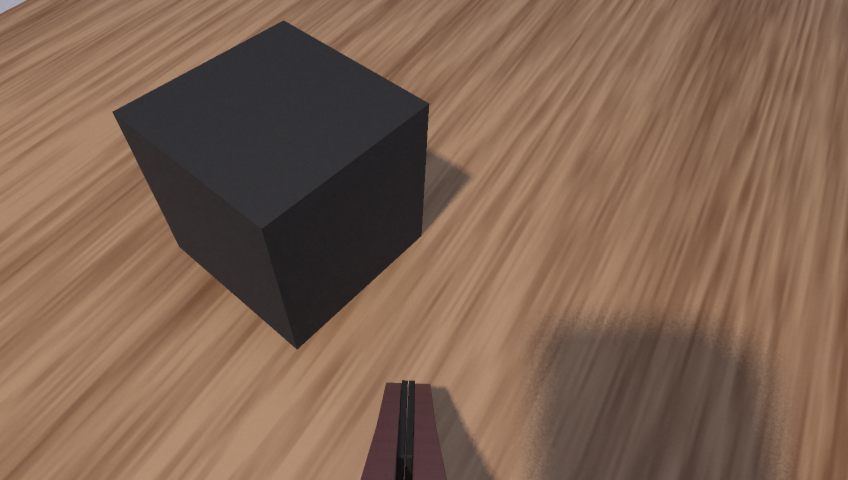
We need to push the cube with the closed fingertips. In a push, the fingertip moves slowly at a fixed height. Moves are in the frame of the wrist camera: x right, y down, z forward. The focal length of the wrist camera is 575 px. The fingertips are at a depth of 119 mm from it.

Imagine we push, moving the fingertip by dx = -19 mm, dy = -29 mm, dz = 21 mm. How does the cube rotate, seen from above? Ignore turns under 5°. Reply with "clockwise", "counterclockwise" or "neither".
neither

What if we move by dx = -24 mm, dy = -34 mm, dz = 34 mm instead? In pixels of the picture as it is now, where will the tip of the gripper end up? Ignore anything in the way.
(320, 237)

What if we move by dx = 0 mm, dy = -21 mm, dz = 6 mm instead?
(408, 298)
